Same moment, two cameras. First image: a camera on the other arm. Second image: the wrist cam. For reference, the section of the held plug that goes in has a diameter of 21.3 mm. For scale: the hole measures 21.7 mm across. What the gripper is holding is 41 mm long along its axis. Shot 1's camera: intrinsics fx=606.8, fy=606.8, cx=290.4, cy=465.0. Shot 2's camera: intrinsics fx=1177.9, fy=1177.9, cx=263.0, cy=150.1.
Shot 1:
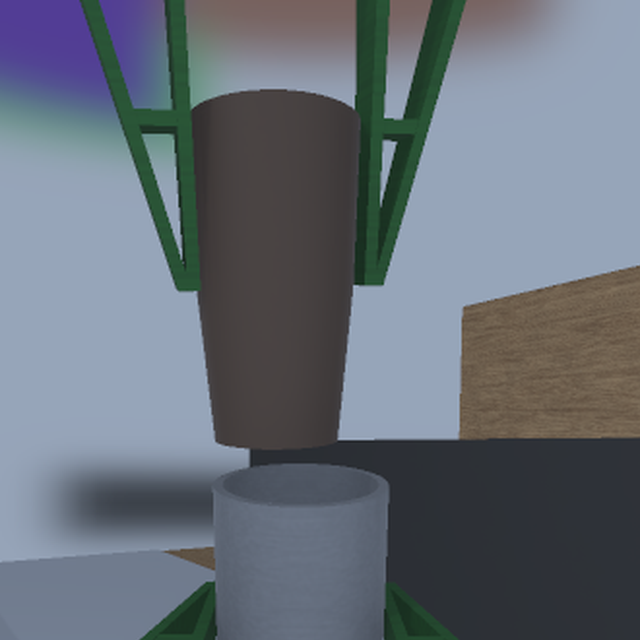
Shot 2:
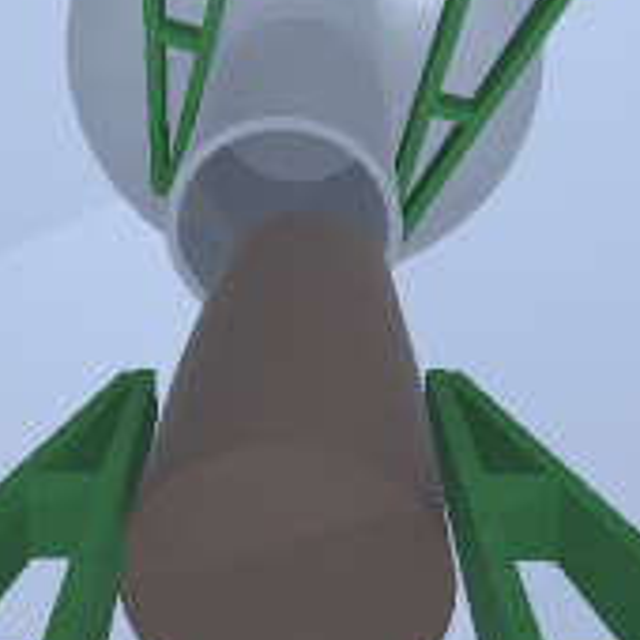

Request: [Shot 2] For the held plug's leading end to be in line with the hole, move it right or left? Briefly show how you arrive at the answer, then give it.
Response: Tip at (304, 292), hole at (282, 229)
Gap along the axis ≈ 5.4 mm
Pushed straight in, it lands at (306, 268)
Its miss has a component of 26.8 px right
Scale that way ≈ 9.76 px/mm
Offset = 26.8 / 9.76 = 2.7 mm
Answer: left

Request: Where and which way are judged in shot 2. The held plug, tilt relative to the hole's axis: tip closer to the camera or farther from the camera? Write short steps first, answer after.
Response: Tip at (304, 292)
30 mm back along its center line: (292, 482)
If it were straight, that would be at (292, 472)
The difference has a component of 9.3 px farther from the camera
At about 11.29 px/mm, that's 9.3 / 11.29 = 0.8 mm
Its rear end leans asin(0.8 / 30) = 2° that way, so its tip points closer to the camera
Answer: closer

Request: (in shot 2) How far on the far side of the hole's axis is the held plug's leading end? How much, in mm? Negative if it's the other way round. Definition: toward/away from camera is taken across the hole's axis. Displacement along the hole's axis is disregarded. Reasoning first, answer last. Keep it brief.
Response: Shot 2: tip at (304, 292), hole at (282, 229)
Shot 1: tip at (276, 439), hole at (300, 482)
Let g be the gap along the axis, d the offset away from shot 2's camera, and s the offset to the right in shot 2
s ≈ 2.7 mm
In shot 2 it looks 5.9 mm out along the axis: 0.4 g + 0.92 d - 0.03 s = 5.9
In shot 1 it looks 6.1 mm out along the axis: 0.97 g + 0.24 d - 0.04 s = 6.1
Solving: g = 5.4 mm, d = 4.2 mm
Answer: 4.2

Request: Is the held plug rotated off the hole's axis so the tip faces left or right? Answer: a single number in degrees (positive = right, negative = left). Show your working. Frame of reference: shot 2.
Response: Tip at (304, 292)
30 mm back along its center line: (292, 482)
If it were straight, that would be at (292, 472)
The difference has a component of 0.3 px right
At about 13.35 px/mm, that's 0.3 / 13.35 = 0.0 mm
Its rear end leans asin(0.0 / 30) = 0° that way
Answer: 0
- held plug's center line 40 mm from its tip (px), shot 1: (273, 135)
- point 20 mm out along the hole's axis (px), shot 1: (301, 335)
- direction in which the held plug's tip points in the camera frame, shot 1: [0.01, 0.98, 0.19]
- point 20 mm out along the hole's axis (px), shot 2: (271, 322)
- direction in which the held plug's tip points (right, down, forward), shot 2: [0.06, -0.36, 0.93]
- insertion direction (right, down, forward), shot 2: [0.06, -0.34, 0.94]
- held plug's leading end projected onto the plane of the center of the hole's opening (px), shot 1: (276, 476)
